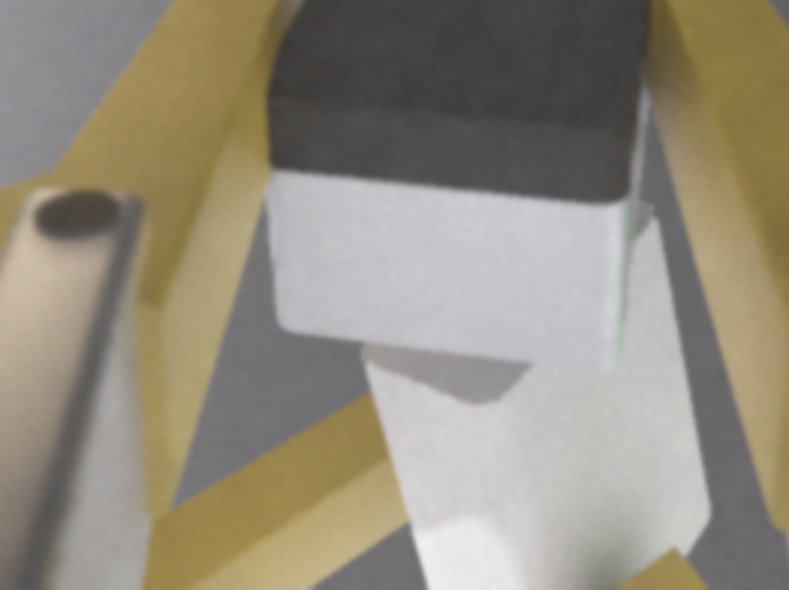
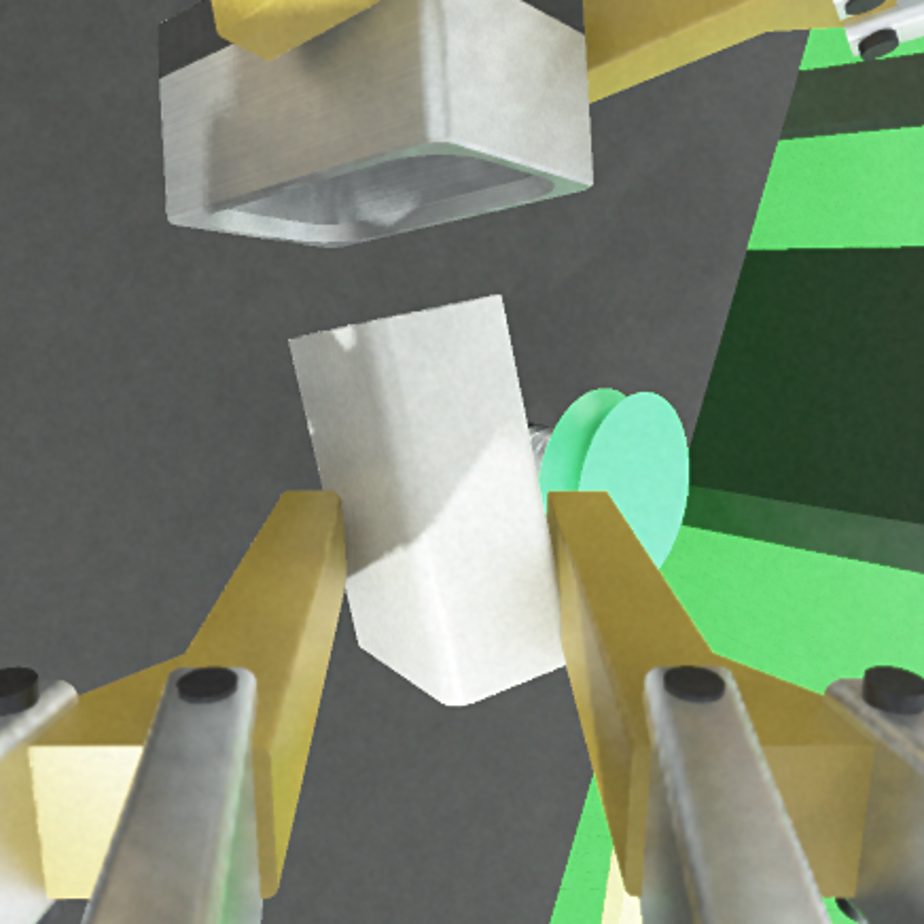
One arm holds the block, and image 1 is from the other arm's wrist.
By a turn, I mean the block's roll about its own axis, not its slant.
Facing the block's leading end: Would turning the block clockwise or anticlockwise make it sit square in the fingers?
clockwise
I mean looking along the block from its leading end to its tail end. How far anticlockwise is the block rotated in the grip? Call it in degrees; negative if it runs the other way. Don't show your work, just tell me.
25
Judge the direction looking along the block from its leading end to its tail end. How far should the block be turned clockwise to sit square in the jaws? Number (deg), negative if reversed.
25
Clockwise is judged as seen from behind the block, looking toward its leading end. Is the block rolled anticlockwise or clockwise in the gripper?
clockwise
